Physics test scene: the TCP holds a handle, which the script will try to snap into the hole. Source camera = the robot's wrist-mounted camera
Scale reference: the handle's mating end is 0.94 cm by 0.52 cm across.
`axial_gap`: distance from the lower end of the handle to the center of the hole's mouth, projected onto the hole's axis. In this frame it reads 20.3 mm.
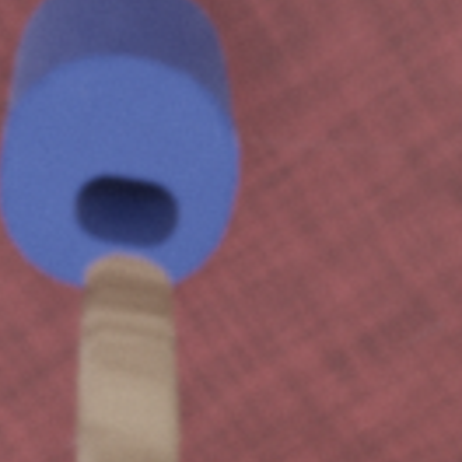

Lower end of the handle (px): (127, 269)
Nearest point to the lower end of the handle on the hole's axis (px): (126, 281)

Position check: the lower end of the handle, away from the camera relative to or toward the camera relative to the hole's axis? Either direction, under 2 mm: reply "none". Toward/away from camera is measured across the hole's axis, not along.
none

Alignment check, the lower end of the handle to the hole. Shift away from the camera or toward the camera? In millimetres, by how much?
Away, 1.5 mm
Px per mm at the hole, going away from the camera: 8.1
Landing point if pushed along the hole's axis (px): (127, 199)
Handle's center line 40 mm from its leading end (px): (128, 446)
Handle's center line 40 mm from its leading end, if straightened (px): (127, 446)
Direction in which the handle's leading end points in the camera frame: [-0.03, -0.55, 0.84]
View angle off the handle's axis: 23 deg
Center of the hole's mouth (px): (126, 211)
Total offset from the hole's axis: 1.5 mm
